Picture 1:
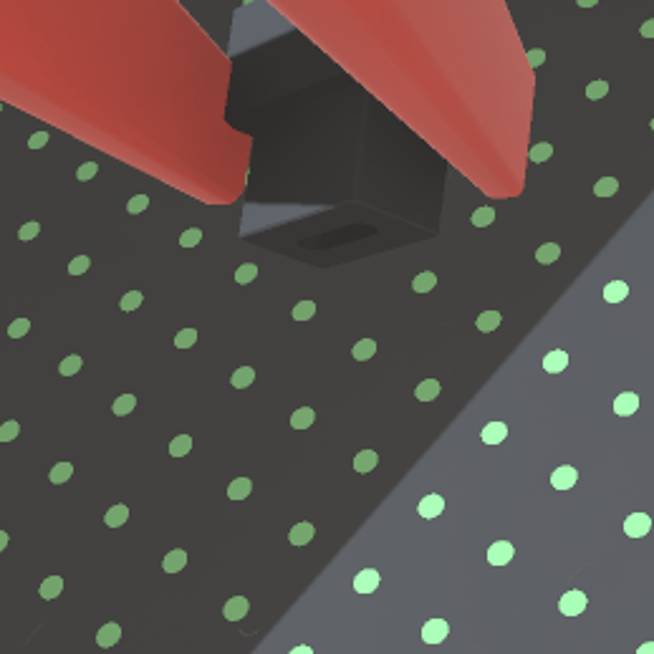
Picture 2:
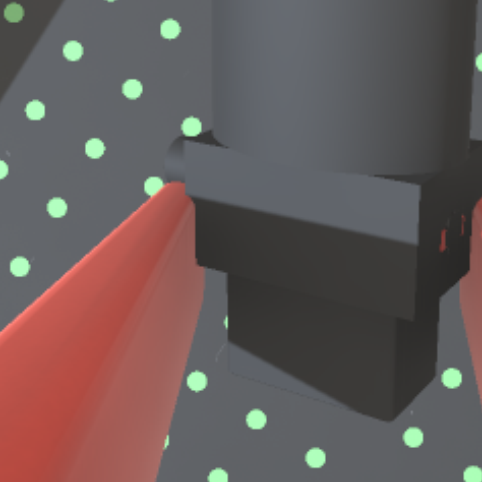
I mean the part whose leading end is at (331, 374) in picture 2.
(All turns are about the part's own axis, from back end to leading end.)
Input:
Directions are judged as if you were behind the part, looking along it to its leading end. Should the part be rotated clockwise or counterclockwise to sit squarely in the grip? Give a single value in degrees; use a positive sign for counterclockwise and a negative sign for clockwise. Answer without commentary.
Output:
+28.7
